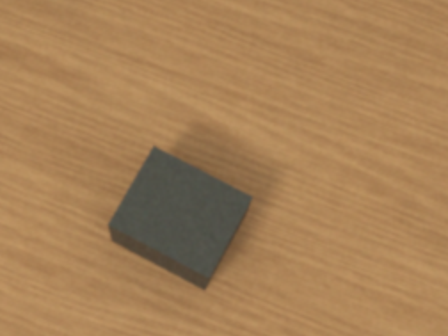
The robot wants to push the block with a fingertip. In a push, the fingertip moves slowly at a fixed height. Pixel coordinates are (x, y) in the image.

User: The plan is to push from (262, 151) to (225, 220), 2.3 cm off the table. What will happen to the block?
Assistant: It slides, and turns clockwise by about 20° (seen from above).

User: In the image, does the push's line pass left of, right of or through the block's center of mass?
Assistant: Right of it

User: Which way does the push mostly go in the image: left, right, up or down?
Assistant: down
